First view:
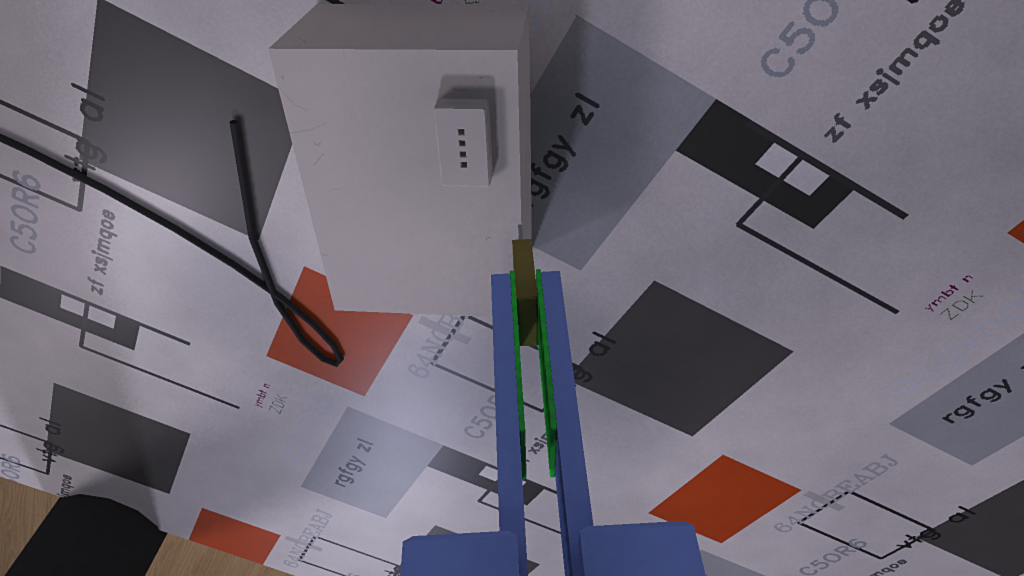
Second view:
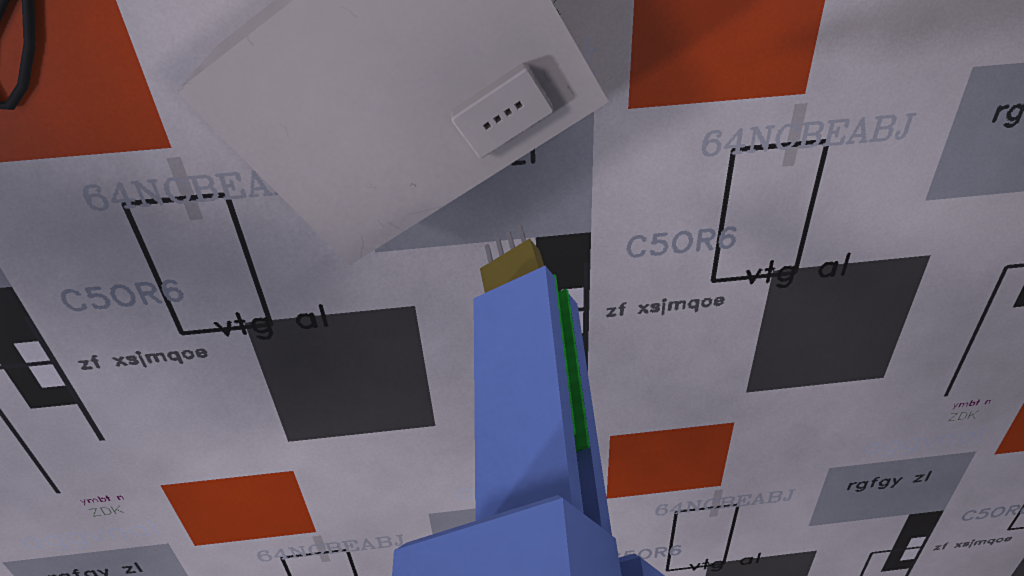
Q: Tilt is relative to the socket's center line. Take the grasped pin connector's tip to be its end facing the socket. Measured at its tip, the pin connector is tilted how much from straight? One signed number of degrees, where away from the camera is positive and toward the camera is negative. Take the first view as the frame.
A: +2°
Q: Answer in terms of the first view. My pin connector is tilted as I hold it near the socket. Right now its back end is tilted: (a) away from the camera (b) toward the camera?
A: b
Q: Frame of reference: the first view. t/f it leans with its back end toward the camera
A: true
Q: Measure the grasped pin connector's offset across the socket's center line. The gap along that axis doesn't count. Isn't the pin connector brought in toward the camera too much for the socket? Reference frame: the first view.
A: No
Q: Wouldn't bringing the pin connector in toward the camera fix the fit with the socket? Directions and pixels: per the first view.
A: Yes
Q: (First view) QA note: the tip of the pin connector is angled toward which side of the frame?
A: Left
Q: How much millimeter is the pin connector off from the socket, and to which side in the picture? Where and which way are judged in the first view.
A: 15.7 mm to the right
